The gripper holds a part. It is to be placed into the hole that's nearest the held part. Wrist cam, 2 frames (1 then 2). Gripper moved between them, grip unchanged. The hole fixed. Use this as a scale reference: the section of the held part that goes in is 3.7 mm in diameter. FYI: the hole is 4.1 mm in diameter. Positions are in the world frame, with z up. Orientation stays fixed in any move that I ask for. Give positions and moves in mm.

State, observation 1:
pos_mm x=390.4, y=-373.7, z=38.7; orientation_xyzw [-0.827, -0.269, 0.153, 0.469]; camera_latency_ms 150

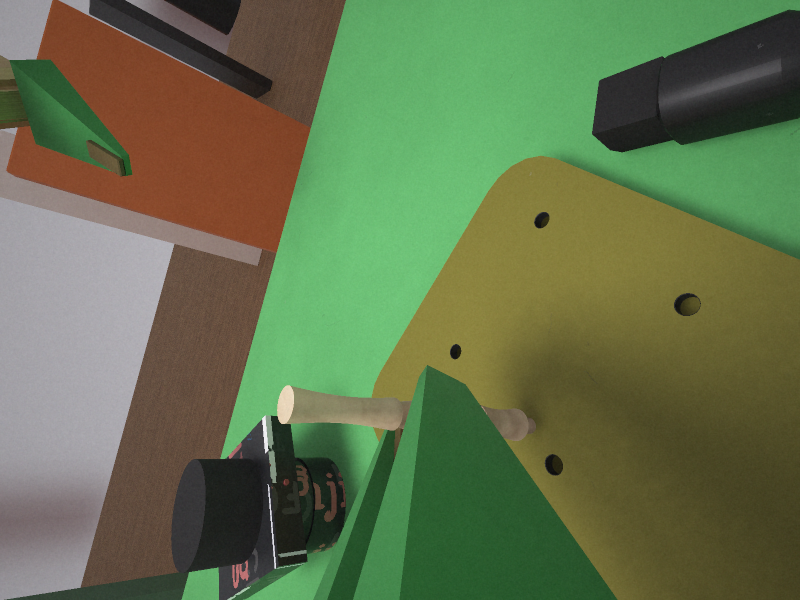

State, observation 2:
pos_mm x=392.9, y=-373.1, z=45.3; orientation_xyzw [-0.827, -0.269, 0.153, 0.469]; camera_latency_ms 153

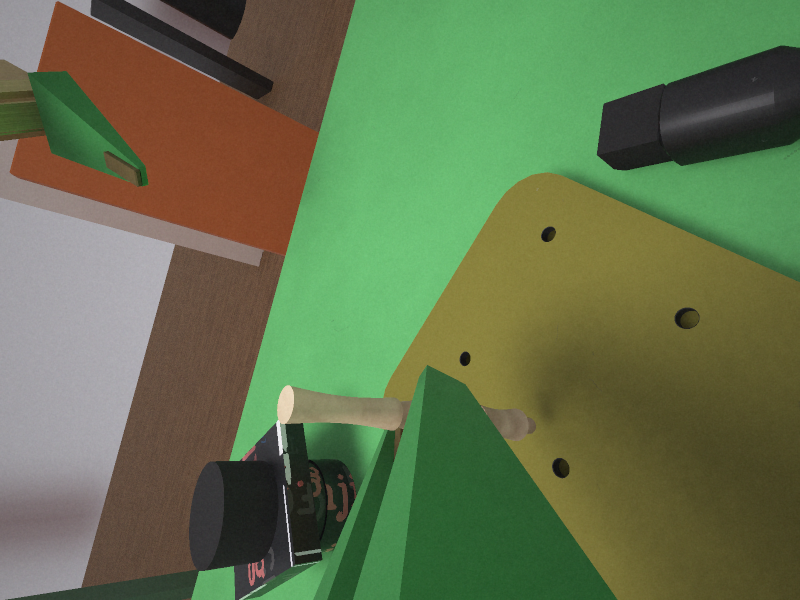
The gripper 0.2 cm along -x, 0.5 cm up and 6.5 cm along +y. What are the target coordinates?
x=390.9, y=-308.1, z=50.3
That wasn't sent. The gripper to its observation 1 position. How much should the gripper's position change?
x=-2.5, y=-0.6, z=-6.6
